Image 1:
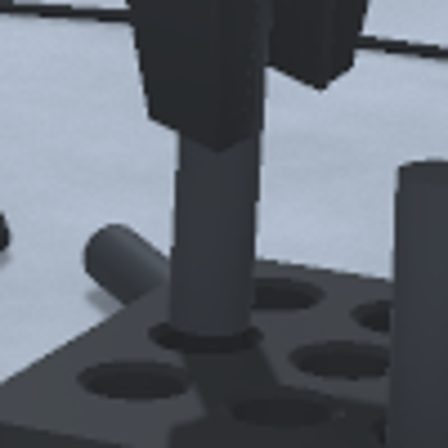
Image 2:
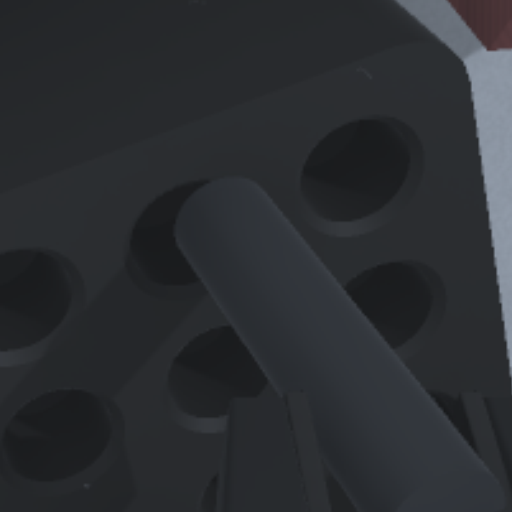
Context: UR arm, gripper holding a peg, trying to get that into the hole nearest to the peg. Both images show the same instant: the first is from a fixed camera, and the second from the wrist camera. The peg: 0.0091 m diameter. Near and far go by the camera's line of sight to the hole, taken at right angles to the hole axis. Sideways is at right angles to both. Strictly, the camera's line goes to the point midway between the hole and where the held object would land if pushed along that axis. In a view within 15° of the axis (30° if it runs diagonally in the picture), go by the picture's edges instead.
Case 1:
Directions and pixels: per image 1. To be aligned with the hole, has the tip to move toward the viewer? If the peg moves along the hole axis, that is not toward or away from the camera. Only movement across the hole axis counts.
Yes
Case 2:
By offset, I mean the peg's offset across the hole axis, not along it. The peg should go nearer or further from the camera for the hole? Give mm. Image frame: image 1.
Nearer, 3.4 mm.
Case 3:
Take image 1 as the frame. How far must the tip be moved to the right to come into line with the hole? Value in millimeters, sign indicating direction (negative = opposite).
-0.3
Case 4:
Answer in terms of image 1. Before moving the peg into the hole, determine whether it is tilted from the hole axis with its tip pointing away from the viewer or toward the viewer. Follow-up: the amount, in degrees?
1° toward
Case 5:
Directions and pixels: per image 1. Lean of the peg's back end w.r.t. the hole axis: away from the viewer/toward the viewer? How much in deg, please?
1° away
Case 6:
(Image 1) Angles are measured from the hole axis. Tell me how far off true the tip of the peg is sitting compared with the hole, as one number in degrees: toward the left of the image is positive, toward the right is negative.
2°
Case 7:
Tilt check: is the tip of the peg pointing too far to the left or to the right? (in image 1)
left
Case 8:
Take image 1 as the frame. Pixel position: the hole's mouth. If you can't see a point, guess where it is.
(205, 335)
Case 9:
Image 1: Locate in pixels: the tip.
(208, 323)
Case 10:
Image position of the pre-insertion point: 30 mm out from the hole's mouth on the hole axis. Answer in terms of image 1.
(212, 65)
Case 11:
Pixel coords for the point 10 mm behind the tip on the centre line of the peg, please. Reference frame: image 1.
(214, 234)
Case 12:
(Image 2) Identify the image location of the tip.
(222, 220)
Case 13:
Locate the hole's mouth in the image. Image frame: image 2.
(190, 241)
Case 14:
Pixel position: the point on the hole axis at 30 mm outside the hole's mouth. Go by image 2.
(338, 465)
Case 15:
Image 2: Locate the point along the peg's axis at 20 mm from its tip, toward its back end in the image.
(325, 360)
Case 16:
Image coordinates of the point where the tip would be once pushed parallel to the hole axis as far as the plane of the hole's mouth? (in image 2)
(221, 218)
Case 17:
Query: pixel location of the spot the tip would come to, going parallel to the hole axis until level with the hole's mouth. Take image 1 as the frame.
(208, 325)
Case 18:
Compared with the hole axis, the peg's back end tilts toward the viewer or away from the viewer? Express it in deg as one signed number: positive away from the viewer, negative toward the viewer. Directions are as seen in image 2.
2
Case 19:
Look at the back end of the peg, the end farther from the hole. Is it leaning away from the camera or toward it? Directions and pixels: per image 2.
Away
